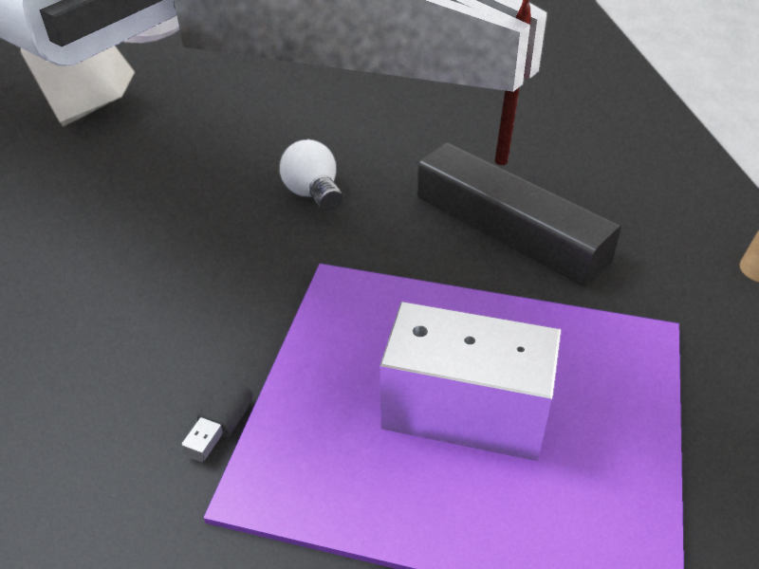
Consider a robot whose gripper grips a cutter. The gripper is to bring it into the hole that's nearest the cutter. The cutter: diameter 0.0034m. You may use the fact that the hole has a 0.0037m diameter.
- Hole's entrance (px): (469, 340)
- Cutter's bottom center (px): (501, 162)
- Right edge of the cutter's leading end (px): (507, 163)
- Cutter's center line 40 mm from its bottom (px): (524, 12)
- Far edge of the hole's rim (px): (470, 336)
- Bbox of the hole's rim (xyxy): [464, 336, 475, 344]
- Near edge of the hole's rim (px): (469, 344)
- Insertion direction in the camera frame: [0.01, 0.72, 0.70]
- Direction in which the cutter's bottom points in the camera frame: [-0.02, 0.73, 0.69]
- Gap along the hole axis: 72.2 mm
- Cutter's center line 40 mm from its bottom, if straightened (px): (517, 14)
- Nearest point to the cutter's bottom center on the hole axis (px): (487, 156)
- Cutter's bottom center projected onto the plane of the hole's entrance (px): (480, 346)
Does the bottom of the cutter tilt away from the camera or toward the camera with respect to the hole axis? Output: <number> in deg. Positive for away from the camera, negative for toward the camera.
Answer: -1
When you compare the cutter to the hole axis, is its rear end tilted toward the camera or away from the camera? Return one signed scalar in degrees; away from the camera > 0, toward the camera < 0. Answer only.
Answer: 1
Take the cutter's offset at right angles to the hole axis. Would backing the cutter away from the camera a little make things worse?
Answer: No
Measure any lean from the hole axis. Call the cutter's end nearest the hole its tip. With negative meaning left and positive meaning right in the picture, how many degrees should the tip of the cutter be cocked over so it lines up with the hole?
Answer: 2°
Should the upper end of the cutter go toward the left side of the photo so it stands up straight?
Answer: Yes
